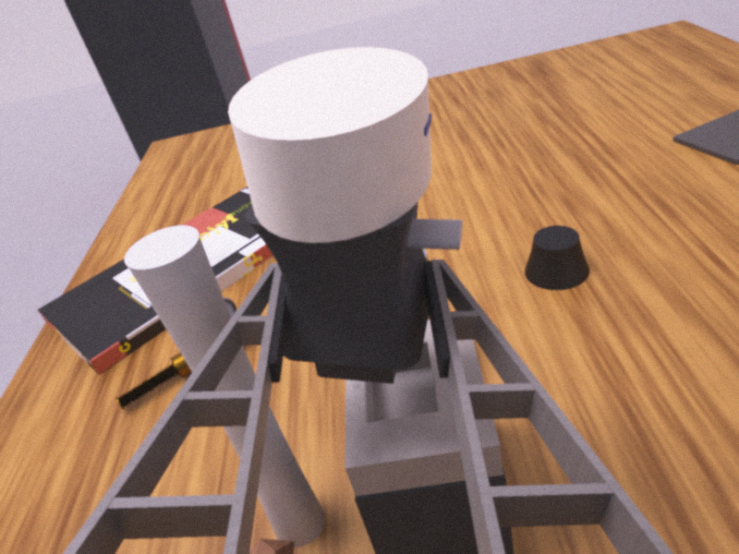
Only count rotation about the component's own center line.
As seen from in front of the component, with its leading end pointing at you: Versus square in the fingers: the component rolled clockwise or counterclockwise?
Counterclockwise
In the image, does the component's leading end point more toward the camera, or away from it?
Away
